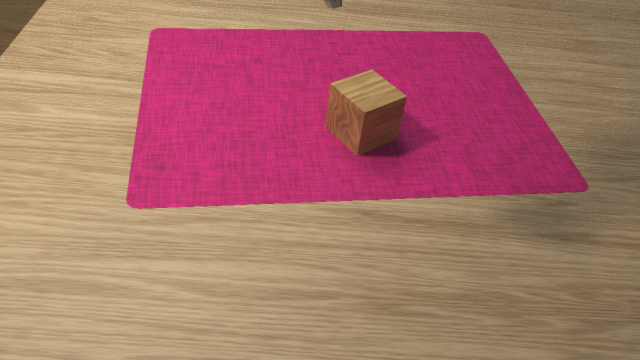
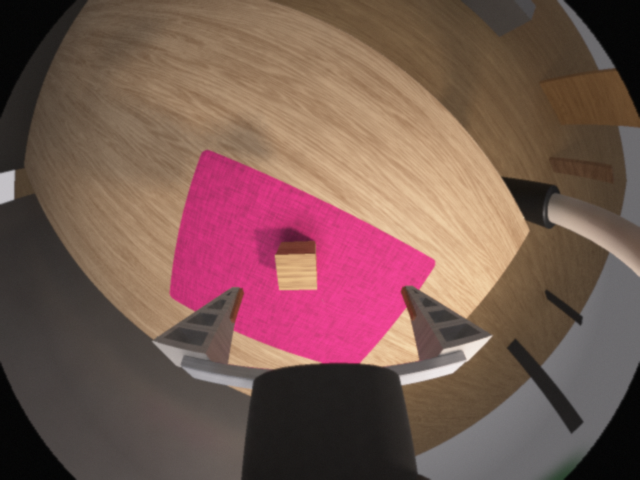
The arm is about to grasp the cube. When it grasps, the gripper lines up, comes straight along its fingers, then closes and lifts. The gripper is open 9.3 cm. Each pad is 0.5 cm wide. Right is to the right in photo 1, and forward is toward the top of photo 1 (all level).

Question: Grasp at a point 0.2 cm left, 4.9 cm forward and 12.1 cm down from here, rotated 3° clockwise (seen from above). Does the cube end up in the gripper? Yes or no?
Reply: Yes
